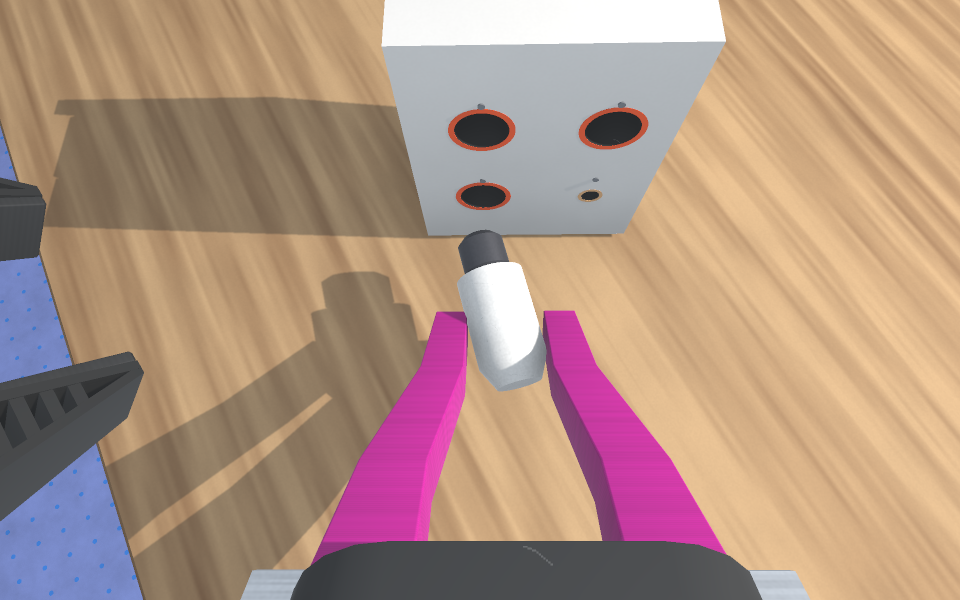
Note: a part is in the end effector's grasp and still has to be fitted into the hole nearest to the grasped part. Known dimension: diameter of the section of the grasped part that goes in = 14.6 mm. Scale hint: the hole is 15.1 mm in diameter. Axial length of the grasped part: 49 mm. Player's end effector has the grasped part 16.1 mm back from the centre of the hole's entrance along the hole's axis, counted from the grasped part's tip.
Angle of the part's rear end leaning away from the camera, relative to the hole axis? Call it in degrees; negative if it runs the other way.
0

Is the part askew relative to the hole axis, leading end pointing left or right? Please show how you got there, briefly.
Leading end at x=478, y=237
30 mm back along its center line: x=502, y=324
If it were straight, that would be at x=478, y=327
The difference has a component of 24.4 px right
At about 3.29 px/mm, that's 24.4 / 3.29 = 7.4 mm
Its rear end leans asin(7.4 / 30) = 14° that way, so its leading end points left
=> left

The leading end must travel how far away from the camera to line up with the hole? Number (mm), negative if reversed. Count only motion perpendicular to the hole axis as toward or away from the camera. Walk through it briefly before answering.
Leading end at x=478, y=237, hole at x=483, y=196
Gap along the axis ≈ 16.1 mm
Pushed straight in, it lands at x=478, y=193
Its miss has a component of 3.6 px closer to the camera
Scale that way ≈ 1.52 px/mm
Offset = 3.6 / 1.52 = 2.4 mm
=> +2.4
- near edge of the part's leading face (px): x=478, y=230
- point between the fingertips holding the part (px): x=505, y=325
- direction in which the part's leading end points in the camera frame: [-0.25, -0.92, 0.32]
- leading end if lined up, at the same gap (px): x=483, y=240
